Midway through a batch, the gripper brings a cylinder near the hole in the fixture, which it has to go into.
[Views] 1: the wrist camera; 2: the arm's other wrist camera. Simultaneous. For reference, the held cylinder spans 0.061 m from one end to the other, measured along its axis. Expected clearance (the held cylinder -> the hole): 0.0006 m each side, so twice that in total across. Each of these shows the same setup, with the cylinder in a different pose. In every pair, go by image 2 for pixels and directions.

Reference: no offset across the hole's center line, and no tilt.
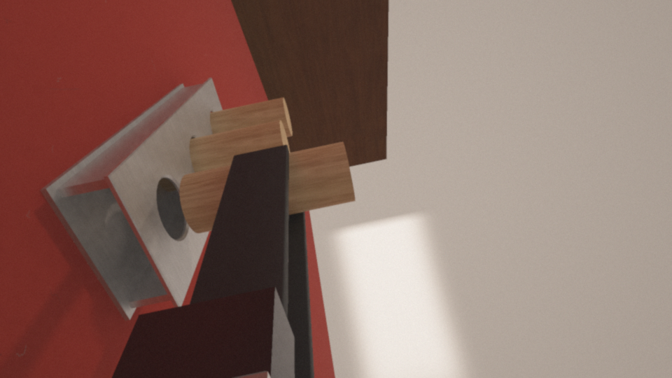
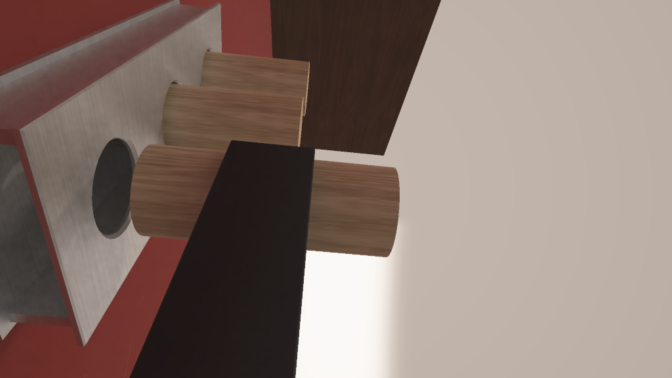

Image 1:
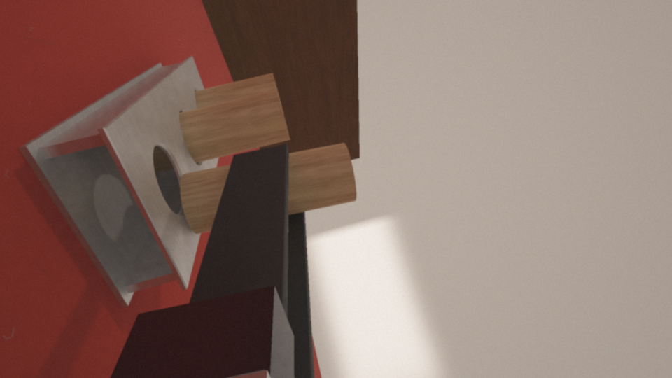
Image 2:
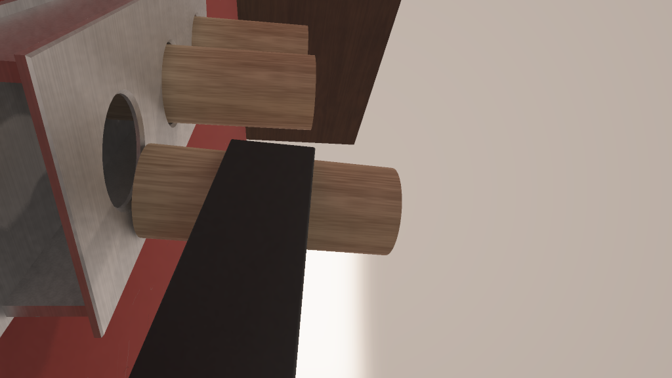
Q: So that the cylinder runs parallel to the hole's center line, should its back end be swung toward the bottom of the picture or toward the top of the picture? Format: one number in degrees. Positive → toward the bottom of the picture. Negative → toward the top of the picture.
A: -3

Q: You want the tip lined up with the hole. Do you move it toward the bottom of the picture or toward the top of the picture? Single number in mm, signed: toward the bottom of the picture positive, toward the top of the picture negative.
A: -8.7

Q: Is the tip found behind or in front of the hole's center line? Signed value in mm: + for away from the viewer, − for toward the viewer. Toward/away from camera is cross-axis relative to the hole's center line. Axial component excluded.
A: 12.7

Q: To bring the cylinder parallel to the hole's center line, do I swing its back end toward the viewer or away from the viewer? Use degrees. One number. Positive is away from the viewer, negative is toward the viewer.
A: -1
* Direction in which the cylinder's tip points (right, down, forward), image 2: [-0.99, -0.09, -0.14]
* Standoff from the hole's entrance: 0.8 mm
